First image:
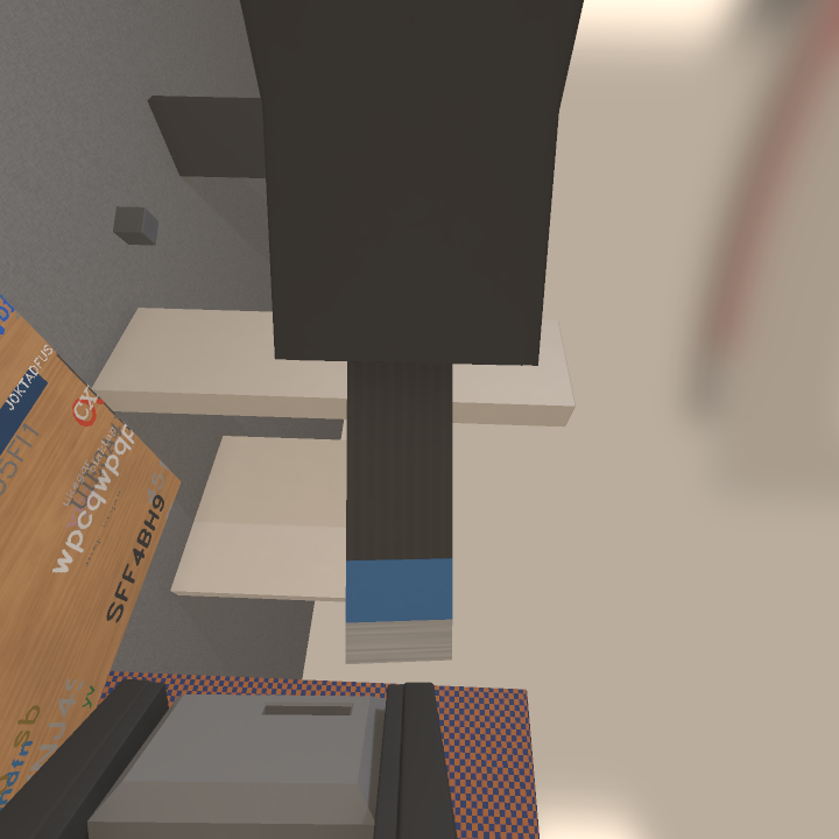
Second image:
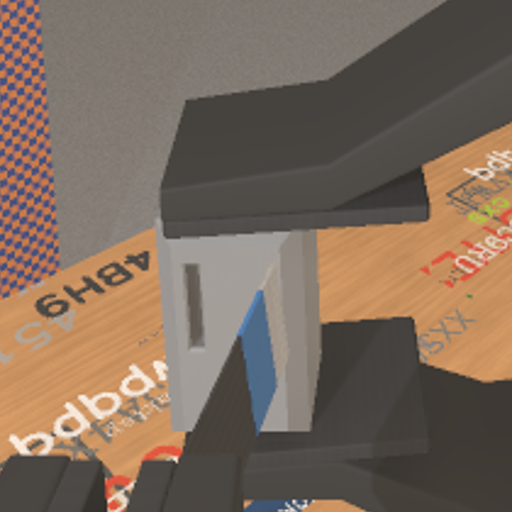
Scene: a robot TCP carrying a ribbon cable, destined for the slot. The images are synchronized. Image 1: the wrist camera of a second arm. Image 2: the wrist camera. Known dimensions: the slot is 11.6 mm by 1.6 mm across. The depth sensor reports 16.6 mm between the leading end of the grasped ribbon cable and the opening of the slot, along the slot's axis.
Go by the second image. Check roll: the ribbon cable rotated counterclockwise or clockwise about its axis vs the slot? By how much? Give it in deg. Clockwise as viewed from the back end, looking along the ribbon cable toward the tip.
Counterclockwise, 5 degrees

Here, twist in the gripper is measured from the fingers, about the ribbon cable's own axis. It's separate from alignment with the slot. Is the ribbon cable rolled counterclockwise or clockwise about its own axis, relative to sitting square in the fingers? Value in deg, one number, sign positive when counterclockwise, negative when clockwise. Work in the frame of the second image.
5

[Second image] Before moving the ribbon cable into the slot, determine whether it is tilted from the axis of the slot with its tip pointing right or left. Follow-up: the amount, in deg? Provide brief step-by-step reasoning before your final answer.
Tip at (280, 309)
10 mm back along its center line: (247, 386)
If it were straight, that would be at (263, 387)
The difference has a component of 15.6 px left
At about 11.36 px/mm, that's 15.6 / 11.36 = 1.4 mm
Its back end leans asin(1.4 / 10) = 8° that way, so its tip points right
=> Right, 8 degrees

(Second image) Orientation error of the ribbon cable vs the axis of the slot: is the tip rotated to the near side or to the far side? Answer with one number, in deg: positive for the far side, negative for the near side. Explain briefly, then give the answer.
If it were straight, the ribbon cable would be seen about 39° from end-on
It's seen about 42° from end-on
Its back end leans 42 - 39 = 3° to the far side, so its tip points to the near side
=> -3

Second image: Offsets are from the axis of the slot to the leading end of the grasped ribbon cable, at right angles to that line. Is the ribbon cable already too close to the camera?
Yes

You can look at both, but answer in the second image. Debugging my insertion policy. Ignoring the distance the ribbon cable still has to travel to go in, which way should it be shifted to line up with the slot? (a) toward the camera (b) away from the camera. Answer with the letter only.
b

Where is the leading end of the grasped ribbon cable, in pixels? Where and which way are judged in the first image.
(399, 660)

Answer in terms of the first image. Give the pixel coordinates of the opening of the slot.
(306, 708)

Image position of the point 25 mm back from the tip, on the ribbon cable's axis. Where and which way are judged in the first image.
(400, 407)

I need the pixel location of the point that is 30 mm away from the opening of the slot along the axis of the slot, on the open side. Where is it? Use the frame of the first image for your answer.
(300, 489)

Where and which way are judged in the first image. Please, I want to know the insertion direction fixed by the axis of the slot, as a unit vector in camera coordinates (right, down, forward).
[-0.01, 0.99, 0.13]

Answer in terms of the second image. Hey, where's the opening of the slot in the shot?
(194, 308)

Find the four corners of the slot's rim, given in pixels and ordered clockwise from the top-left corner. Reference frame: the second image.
(184, 265), (198, 265), (203, 349), (190, 349)

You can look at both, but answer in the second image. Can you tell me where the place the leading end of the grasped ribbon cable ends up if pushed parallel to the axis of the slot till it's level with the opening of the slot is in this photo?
(301, 211)

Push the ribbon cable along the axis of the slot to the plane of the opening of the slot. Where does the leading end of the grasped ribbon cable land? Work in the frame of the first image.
(399, 809)
